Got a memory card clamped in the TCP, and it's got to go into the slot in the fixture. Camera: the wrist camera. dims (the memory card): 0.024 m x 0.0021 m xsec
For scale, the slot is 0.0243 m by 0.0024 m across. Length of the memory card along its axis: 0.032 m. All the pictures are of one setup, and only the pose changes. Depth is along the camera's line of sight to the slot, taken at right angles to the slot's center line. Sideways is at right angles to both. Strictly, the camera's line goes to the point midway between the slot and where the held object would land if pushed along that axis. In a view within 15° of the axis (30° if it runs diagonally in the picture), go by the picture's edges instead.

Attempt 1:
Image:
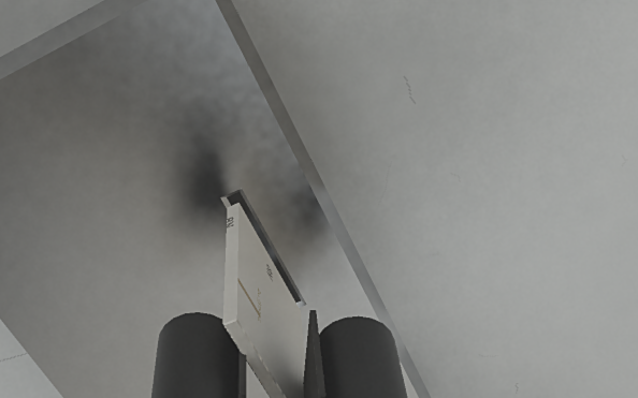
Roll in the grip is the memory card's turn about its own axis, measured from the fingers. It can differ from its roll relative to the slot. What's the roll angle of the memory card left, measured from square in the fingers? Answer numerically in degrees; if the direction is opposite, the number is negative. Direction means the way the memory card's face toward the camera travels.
28

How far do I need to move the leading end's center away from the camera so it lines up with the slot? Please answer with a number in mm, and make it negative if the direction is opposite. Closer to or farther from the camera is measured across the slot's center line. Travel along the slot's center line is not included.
0.0
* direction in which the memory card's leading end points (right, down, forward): [0.04, -0.59, 0.81]

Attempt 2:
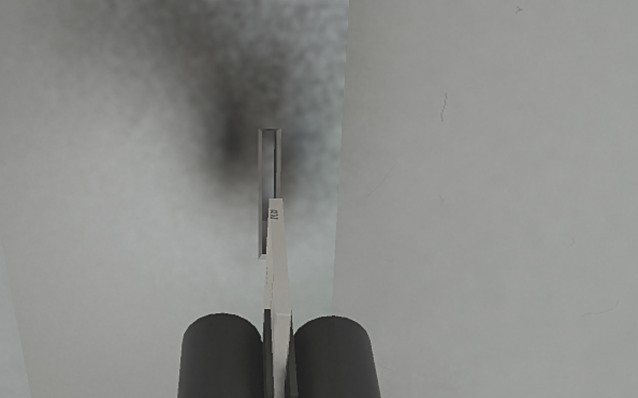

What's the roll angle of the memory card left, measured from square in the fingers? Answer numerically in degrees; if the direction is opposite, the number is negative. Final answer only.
0

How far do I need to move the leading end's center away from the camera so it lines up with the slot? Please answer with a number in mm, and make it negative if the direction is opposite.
-5.4
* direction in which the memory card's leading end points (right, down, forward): [0.04, -0.59, 0.81]

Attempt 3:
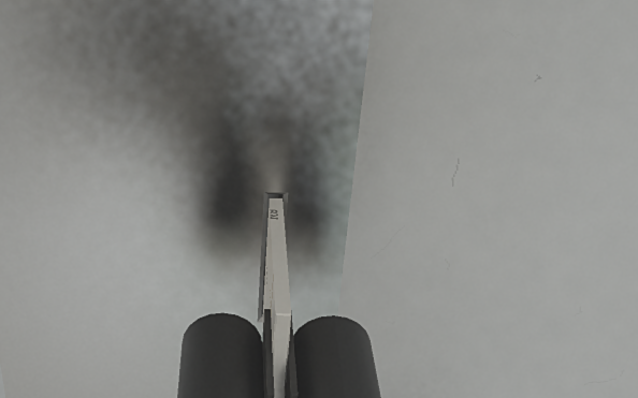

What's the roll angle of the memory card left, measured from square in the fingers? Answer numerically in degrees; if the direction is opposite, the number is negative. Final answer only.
0

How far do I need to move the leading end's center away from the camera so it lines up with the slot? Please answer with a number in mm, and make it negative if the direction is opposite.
0.0
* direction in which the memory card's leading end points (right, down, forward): [0.04, -0.59, 0.81]

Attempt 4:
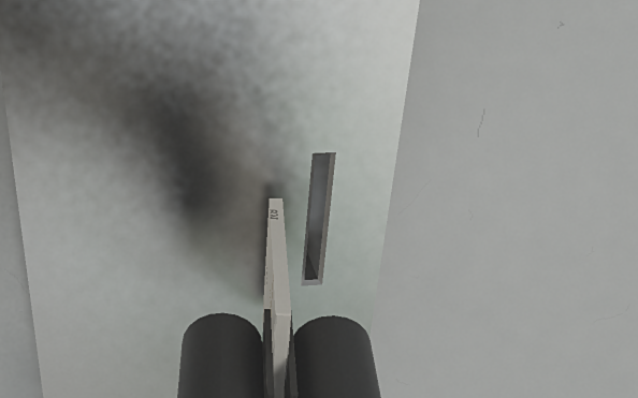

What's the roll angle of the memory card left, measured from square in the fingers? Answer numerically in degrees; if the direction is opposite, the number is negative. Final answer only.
0

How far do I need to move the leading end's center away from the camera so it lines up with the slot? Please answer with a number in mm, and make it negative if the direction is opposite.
-2.2
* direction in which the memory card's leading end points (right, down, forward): [0.04, -0.59, 0.81]

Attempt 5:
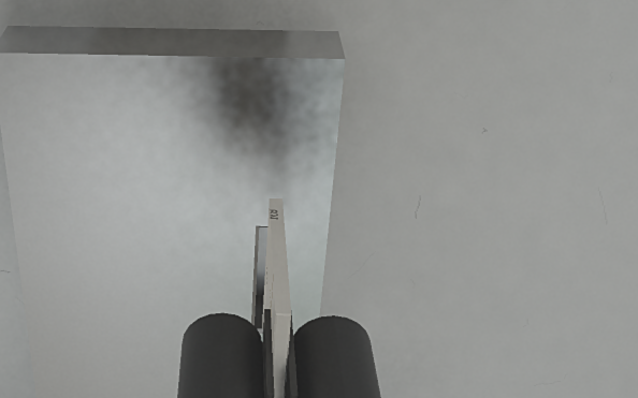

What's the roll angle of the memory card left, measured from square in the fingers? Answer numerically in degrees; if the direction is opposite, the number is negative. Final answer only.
0

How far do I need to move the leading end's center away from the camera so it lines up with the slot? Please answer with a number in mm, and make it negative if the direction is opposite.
19.3
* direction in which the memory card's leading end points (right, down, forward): [0.04, -0.59, 0.81]

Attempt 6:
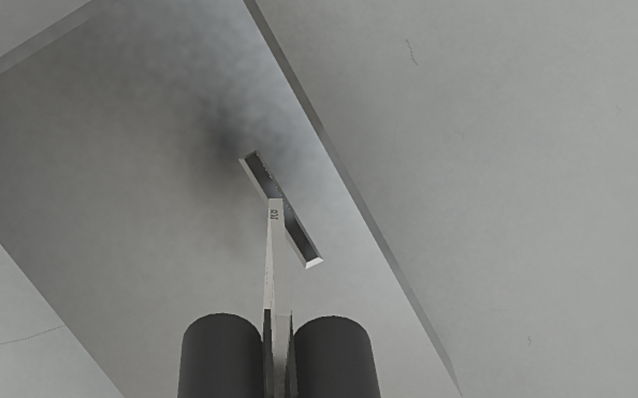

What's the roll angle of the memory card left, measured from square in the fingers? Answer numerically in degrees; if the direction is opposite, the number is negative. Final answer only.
0

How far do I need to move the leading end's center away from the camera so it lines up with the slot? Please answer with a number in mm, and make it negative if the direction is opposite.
-1.1
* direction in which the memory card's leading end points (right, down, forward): [0.04, -0.59, 0.81]

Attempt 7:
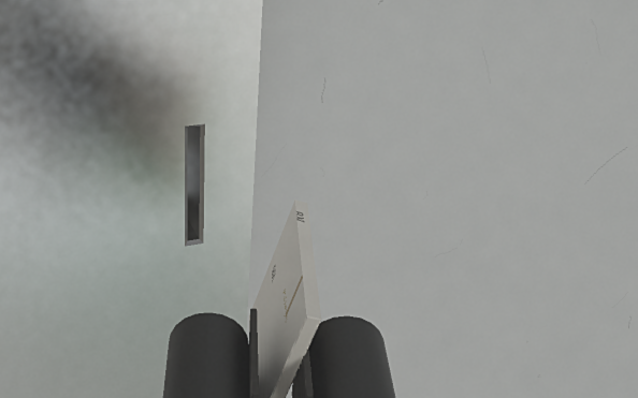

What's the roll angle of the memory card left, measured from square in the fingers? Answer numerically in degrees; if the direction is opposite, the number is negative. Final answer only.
-16
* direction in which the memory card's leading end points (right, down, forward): [0.04, -0.59, 0.81]

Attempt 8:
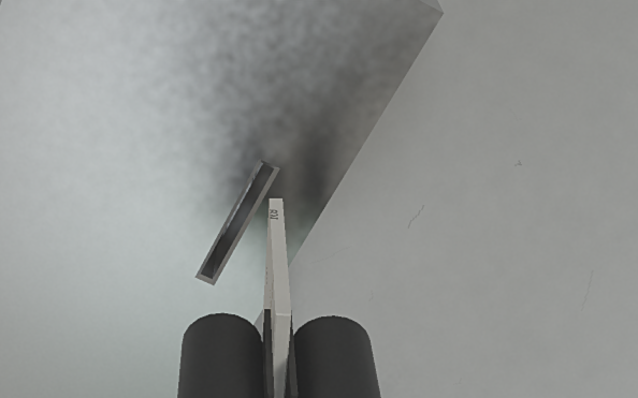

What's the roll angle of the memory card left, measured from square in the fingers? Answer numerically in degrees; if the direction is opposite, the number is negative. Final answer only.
0

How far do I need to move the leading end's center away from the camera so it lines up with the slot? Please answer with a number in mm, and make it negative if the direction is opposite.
-2.5
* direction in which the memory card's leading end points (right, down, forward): [0.04, -0.59, 0.81]
